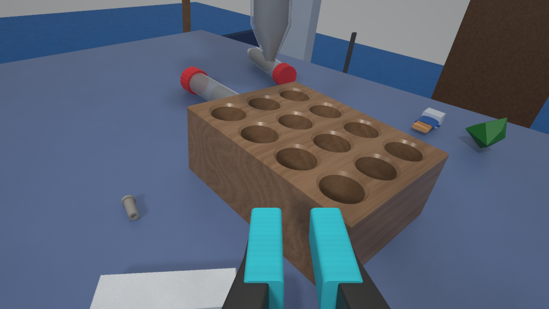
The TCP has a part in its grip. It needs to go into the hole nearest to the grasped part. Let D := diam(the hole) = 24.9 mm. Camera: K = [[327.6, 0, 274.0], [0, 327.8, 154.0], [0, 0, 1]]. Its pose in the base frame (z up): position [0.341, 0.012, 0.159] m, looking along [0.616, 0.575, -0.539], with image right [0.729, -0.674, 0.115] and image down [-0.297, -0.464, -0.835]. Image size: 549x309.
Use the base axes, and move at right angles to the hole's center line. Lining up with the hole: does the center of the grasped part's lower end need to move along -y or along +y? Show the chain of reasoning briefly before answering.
Move right ≈ -1.5 mm, along [0.72, -0.69, 0.00]
Move farther from the camera ≈ -11.1 mm, along [0.69, 0.72, 0.00]
y: -1.5 × -0.69 + -11.1 × 0.72 = -7.0 mm
Answer: -y
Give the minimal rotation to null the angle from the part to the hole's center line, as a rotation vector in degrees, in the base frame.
[5, 2, 0]
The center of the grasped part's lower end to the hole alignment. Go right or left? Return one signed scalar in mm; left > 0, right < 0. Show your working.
Leading end at (269, 61), hole at (260, 131)
Gap along the axis ≈ 43.1 mm
Pushed straight in, it lands at (263, 124)
Its miss has a component of 2.3 px right
Scale that way ≈ 1.5 px/mm
Offset = 2.3 / 1.5 = 1.5 mm
Answer: 1.5
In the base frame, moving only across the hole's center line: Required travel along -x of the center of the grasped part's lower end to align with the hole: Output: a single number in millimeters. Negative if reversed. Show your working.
Move right ≈ -1.5 mm, along [0.72, -0.69, 0.00]
Move farther from the camera ≈ -11.1 mm, along [0.69, 0.72, 0.00]
x: -1.5 × 0.72 + -11.1 × 0.69 = -8.7 mm
Answer: 8.7
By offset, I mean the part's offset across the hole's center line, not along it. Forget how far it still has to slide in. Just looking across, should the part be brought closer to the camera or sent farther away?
closer
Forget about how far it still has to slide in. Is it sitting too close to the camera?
No
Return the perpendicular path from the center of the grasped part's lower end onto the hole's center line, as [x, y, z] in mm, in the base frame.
[-8.8, -7.0, 0.0]
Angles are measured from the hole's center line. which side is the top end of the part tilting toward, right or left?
left
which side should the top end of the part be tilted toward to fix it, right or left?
right
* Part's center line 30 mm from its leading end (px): (271, 8)
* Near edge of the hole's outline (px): (258, 141)
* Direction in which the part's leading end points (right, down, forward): [-0.03, 0.87, 0.50]
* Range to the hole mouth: 21.4 cm
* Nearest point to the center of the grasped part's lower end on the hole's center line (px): (266, 67)
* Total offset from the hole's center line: 11.2 mm
